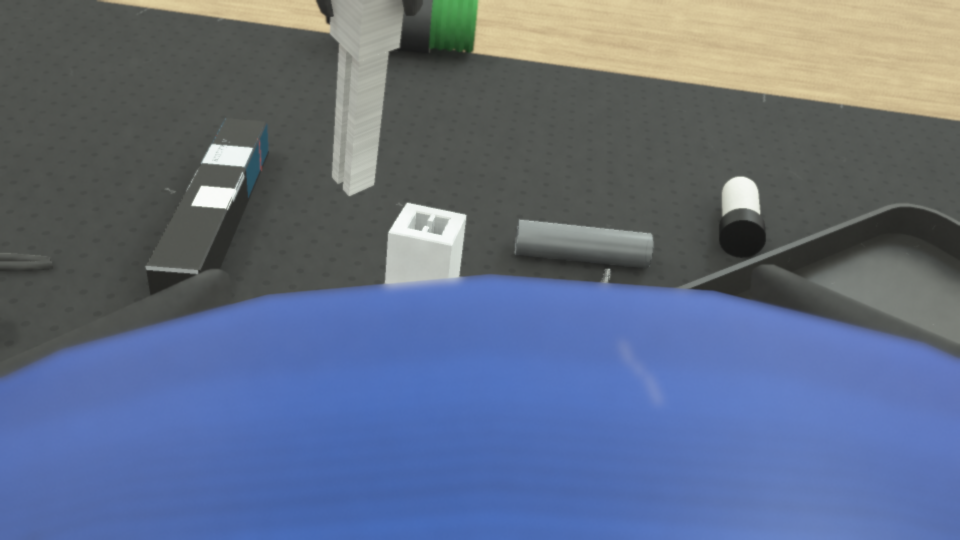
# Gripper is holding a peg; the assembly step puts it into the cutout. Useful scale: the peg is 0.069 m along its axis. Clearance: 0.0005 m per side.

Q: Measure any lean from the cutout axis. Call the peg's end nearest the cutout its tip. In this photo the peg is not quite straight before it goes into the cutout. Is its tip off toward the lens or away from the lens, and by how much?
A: Away from the lens, 18.3°
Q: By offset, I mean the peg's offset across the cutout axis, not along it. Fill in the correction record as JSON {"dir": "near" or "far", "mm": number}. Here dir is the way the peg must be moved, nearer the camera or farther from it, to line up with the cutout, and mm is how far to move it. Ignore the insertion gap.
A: {"dir": "near", "mm": 16.4}
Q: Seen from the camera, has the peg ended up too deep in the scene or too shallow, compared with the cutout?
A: Too deep
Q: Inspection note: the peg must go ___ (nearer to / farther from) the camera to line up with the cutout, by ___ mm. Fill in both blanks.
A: Nearer to, 16.4 mm
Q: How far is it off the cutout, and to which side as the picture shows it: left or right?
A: 21.5 mm to the left
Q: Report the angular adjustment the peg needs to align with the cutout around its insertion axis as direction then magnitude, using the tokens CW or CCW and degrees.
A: CCW 35.5
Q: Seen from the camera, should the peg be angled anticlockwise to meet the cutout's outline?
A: Yes
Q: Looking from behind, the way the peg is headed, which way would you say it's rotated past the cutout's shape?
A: Clockwise.
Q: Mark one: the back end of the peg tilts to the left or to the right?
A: right
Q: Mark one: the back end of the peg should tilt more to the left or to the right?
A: left
